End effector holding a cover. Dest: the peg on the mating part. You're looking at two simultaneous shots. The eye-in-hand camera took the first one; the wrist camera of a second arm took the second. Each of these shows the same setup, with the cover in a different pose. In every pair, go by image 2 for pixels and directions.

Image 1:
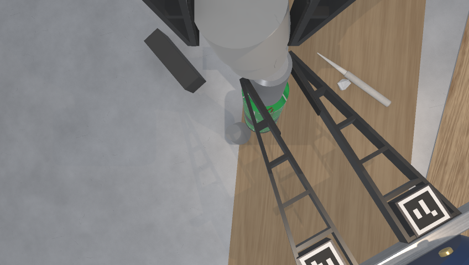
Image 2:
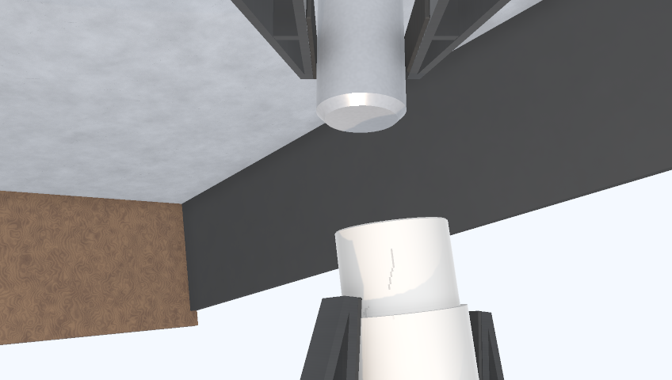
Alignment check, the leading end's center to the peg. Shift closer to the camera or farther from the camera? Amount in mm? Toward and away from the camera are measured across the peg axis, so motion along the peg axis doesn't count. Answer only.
Closer, 2.1 mm
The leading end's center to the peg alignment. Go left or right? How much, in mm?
Left, 6.2 mm
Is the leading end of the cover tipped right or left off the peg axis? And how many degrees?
Left, 6°

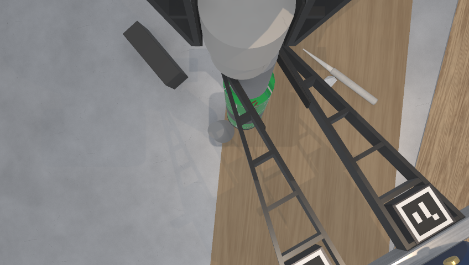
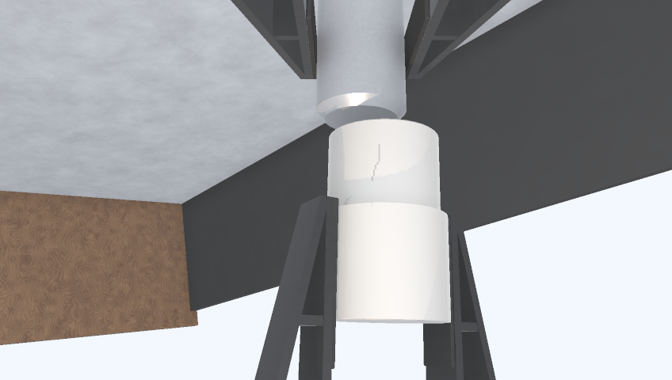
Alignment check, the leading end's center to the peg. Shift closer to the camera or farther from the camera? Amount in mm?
Closer, 1.2 mm
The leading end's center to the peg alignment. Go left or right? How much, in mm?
Left, 4.9 mm
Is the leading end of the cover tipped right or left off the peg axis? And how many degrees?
Right, 1°

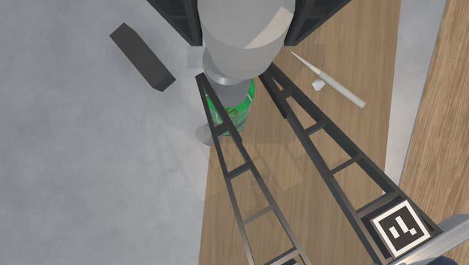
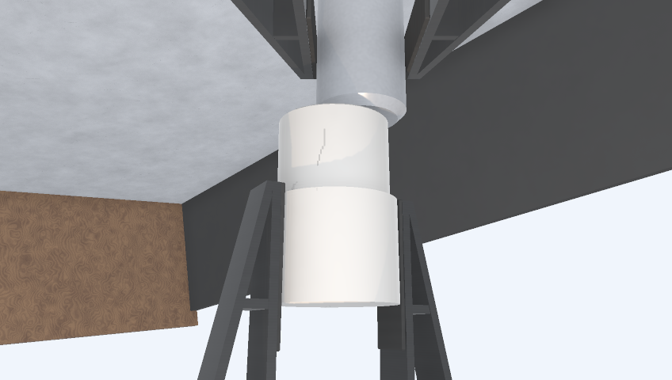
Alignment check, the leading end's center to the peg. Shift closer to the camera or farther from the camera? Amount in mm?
Closer, 0.2 mm
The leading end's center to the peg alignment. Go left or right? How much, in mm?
Right, 6.2 mm
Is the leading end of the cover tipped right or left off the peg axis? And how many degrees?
0°

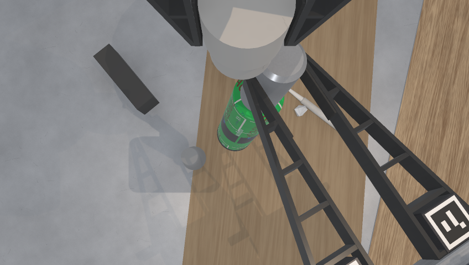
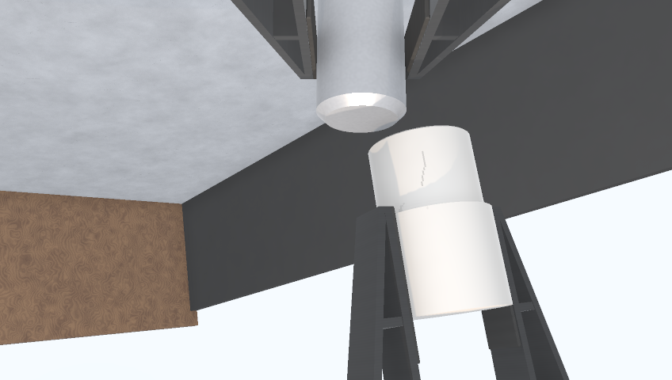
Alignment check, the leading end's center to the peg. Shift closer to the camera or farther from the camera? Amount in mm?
Closer, 10.9 mm
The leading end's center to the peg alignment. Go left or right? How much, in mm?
Left, 13.2 mm
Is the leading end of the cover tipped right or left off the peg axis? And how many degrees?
Left, 8°

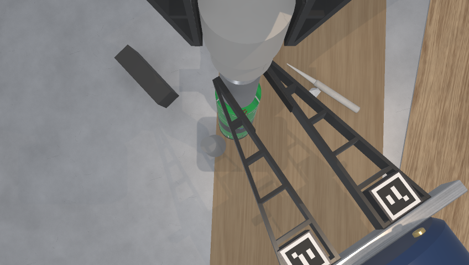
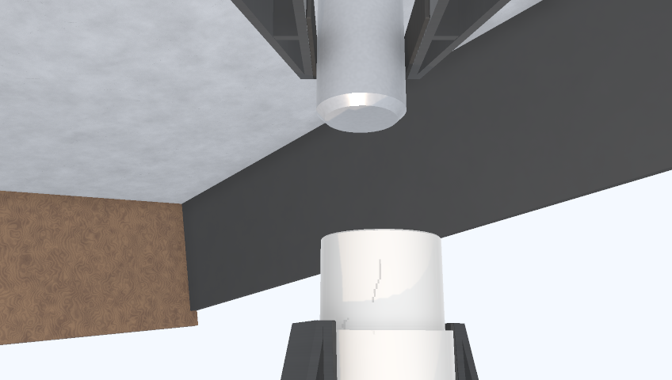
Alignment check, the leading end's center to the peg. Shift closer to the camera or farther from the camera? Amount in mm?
Farther, 4.1 mm
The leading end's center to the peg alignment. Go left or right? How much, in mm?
Left, 3.9 mm
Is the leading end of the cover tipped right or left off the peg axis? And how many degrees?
0°

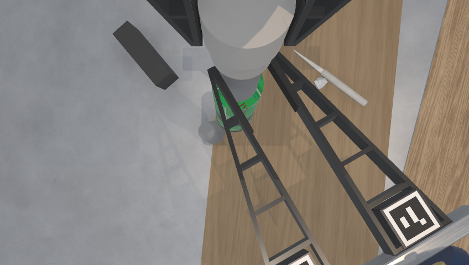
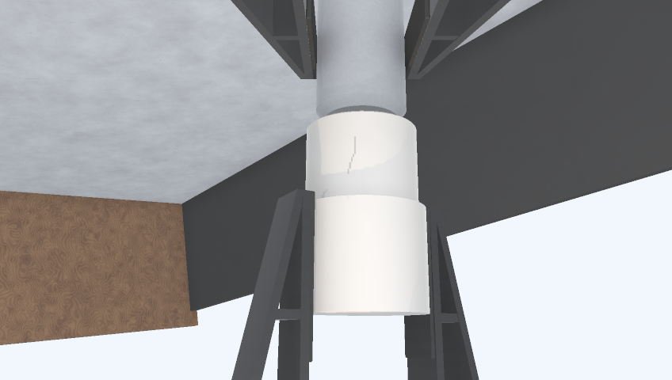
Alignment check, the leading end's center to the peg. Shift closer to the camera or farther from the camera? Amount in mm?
0.0 mm
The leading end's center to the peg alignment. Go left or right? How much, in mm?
0.0 mm
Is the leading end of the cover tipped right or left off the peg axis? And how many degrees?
0°
